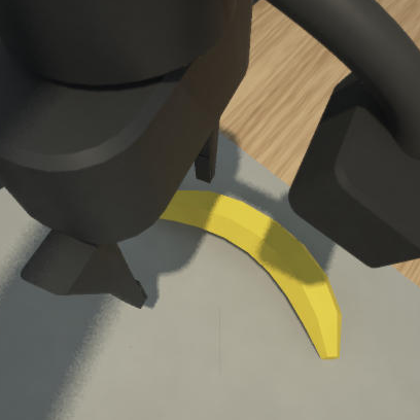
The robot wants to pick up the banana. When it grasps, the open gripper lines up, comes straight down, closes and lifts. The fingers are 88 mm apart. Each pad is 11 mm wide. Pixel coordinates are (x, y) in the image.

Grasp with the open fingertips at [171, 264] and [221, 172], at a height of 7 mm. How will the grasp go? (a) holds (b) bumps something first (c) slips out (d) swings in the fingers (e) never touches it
a
